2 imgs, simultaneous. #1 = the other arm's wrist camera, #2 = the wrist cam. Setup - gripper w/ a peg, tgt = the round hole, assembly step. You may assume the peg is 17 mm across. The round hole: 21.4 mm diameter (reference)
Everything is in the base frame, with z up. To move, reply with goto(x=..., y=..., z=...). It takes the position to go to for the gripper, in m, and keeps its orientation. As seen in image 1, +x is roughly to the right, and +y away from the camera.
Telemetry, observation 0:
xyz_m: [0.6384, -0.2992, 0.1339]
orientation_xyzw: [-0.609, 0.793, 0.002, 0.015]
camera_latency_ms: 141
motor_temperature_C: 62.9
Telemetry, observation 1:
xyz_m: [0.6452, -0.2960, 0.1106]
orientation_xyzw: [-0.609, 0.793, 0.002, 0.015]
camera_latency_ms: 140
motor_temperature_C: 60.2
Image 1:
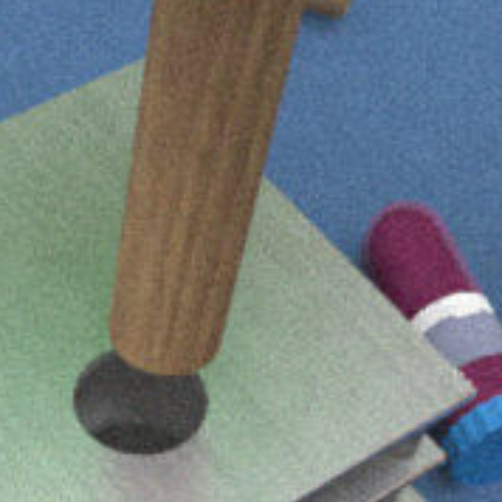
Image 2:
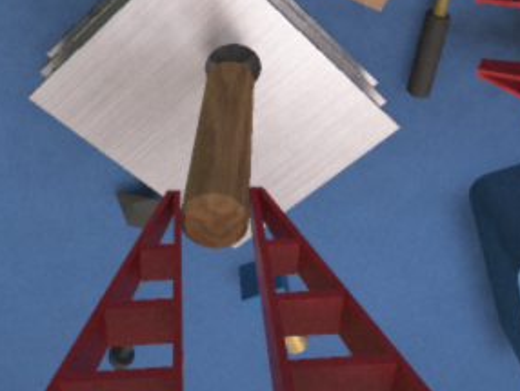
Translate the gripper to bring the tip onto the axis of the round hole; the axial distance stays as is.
goto(x=0.6422, y=-0.2970, z=0.1106)

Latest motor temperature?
60.2 C

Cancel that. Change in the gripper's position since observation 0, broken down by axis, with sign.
[0.0068, 0.0032, -0.0233]

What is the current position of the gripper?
[0.6452, -0.2960, 0.1106]
